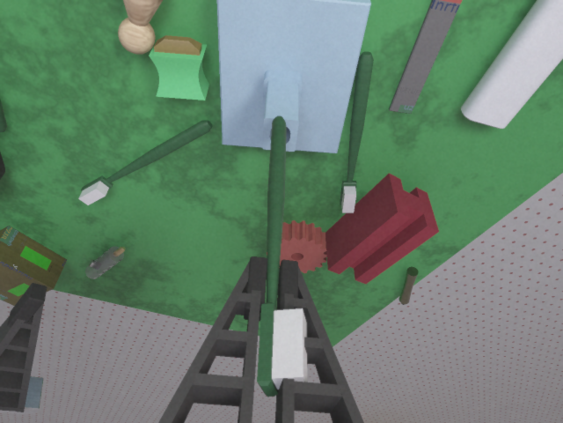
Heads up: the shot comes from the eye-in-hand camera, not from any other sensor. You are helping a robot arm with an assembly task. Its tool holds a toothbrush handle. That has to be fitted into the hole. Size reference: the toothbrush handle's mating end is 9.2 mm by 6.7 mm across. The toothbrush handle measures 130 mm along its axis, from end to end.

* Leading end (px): (279, 120)
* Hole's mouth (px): (280, 135)
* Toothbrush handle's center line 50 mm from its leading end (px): (276, 191)
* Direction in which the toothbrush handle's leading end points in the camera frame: [0.02, -0.74, 0.67]
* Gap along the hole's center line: 2 mm
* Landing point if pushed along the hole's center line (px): (279, 118)
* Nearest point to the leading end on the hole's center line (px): (280, 137)
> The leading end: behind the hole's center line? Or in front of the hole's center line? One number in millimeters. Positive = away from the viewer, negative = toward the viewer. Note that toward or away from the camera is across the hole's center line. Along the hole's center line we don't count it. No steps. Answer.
-11
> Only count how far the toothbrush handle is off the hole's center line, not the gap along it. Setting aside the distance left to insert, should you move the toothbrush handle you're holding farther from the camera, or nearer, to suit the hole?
Farther
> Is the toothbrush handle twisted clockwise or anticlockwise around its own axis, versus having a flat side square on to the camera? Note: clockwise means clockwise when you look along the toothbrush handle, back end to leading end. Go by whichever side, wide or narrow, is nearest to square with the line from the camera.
Anticlockwise
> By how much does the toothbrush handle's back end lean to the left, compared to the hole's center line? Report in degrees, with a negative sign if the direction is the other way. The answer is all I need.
0
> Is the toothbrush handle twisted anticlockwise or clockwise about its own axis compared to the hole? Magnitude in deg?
Anticlockwise, 15°
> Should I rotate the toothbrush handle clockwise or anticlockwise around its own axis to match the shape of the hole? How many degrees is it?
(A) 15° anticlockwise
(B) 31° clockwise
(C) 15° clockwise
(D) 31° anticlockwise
C
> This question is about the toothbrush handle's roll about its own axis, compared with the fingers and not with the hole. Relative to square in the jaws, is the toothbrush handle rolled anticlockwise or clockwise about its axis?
Anticlockwise
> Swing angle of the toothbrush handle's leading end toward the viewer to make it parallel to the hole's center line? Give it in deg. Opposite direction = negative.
0
